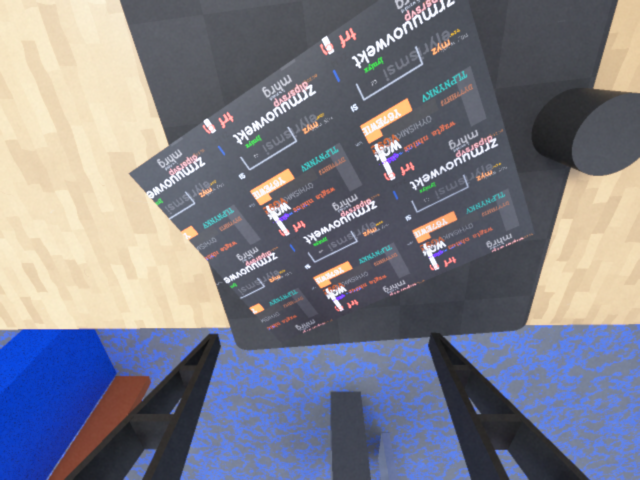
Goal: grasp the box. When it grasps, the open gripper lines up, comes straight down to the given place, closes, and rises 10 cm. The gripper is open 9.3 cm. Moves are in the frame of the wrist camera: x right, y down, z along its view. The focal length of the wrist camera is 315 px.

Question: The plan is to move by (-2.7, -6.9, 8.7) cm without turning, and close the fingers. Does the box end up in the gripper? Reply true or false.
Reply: false

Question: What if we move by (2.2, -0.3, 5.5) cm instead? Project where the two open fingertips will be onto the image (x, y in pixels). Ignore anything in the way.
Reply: (283, 307) and (434, 306)

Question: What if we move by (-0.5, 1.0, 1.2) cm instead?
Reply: (218, 352) and (410, 352)

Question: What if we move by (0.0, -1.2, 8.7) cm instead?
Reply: (258, 285) and (387, 284)

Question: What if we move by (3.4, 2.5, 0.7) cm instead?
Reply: (297, 389) and (497, 388)

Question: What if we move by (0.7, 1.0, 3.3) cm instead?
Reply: (251, 338) and (421, 337)

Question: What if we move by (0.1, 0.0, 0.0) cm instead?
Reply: (221, 339) and (431, 338)

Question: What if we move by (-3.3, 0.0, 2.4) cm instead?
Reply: (170, 325) and (348, 324)

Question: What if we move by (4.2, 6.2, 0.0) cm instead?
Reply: (312, 479) and (523, 479)
